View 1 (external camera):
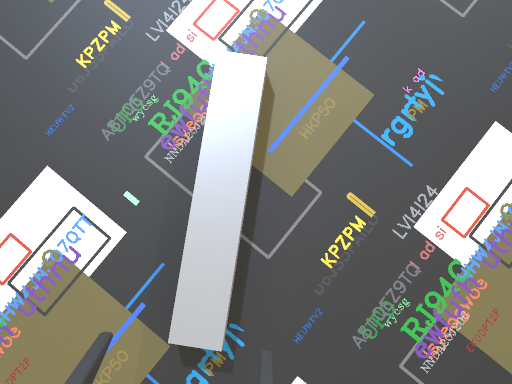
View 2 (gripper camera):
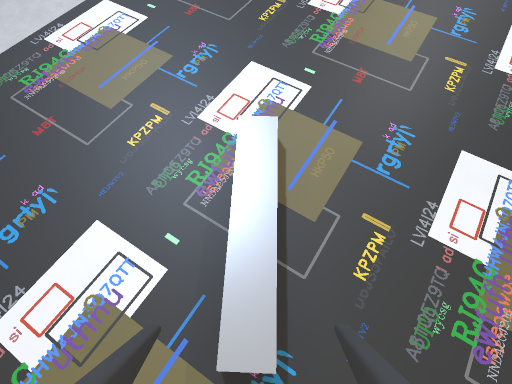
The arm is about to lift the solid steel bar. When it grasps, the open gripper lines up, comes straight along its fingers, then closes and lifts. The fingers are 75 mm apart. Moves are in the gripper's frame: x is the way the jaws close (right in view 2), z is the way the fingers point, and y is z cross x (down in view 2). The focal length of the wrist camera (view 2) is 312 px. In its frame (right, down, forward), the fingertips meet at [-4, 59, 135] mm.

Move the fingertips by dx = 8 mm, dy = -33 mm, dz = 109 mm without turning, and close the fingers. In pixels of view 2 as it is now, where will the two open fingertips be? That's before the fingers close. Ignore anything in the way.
[214, 224] and [310, 223]

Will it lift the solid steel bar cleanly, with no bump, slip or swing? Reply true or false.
true

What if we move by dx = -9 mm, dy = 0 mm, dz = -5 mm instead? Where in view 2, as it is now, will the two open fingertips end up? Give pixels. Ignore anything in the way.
[136, 335] and [316, 334]

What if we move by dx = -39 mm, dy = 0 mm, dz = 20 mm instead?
[95, 311] and [245, 310]

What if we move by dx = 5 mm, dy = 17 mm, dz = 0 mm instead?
[171, 368] and [345, 367]

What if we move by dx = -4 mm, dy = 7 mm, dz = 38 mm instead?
[174, 311] and [310, 310]

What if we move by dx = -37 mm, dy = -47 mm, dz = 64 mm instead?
[132, 210] and [250, 210]

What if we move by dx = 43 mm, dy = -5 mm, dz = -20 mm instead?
[261, 339] and [466, 338]
